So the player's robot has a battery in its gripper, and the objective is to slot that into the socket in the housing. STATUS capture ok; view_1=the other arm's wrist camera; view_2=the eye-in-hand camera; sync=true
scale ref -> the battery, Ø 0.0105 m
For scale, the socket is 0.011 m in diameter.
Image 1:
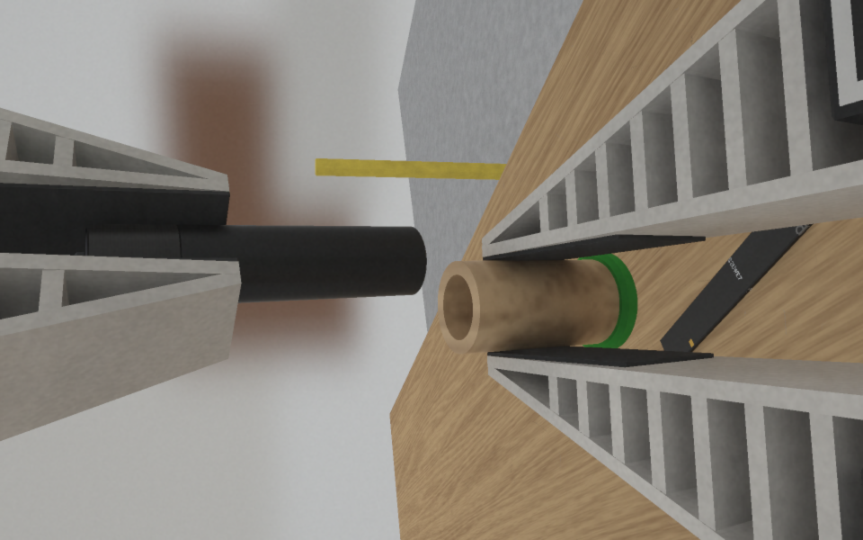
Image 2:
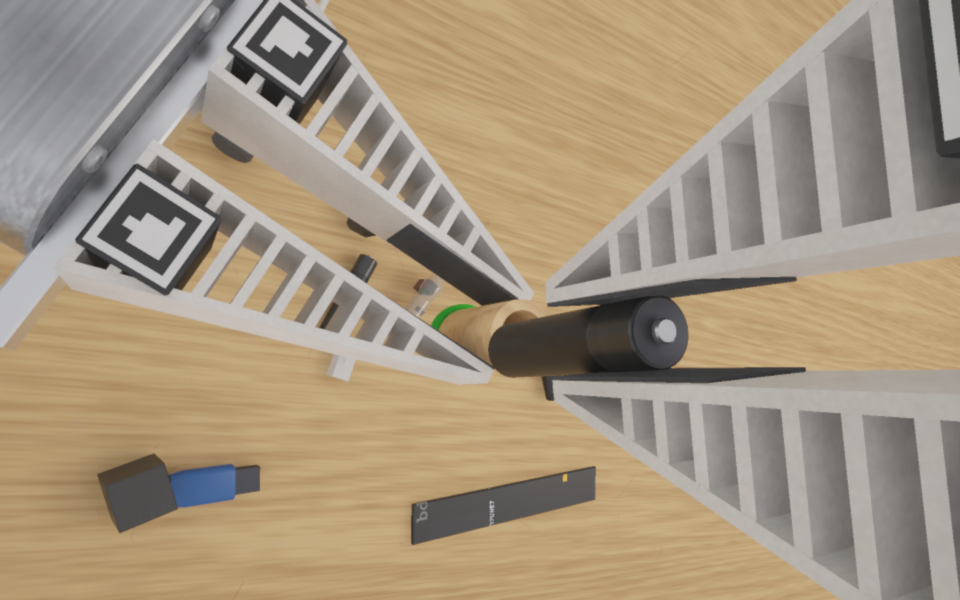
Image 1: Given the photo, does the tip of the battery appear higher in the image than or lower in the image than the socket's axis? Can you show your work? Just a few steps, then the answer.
Tip at (413, 260), socket at (457, 307)
Gap along the axis ≈ 10.1 mm
Pushed straight in, it lands at (471, 260)
Its miss has a component of 46.7 px up in the image
Scale that way ≈ 6.11 px/mm
Offset = 46.7 / 6.11 = 7.6 mm
=> higher
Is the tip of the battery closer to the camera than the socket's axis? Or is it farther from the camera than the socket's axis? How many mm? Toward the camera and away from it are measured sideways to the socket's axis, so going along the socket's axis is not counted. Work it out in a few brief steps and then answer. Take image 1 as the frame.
Image 1: tip at (413, 260), socket at (457, 307)
Image 2: tip at (511, 350), socket at (523, 335)
Let g be the gap along the axis, d the offset away from image 1's camera, and s the offset downward in image 1
s ≈ -7.6 mm
In image 1 it looks 6.5 mm out along the axis: 0.89 g + 0.45 d + 0.02 s = 6.5
In image 2 it looks 2.7 mm across the axis (down is positive): 0.62 d - 0.78 s = 2.7
Solving: g = 10.1 mm, d = -5.2 mm
=> 5.2 mm closer
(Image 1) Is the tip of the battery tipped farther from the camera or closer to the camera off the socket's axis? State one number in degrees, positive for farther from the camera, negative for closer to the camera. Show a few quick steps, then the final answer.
Tip at (413, 260)
20 mm back along its center line: (283, 263)
If it were straight, that would be at (281, 261)
The difference has a component of 1.2 px closer to the camera
At about 1.48 px/mm, that's 1.2 / 1.48 = 0.8 mm
Its back end leans asin(0.8 / 20) = 2° that way, so its tip points farther from the camera
=> 2
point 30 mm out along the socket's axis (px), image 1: (276, 315)
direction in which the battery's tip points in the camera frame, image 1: [0.89, -0.02, 0.45]
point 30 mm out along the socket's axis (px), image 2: (610, 328)
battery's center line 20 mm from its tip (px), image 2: (567, 343)
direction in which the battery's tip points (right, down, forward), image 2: [-0.43, 0.12, 0.90]
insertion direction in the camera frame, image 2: [-0.45, 0.09, 0.89]
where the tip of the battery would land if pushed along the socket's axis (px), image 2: (487, 351)
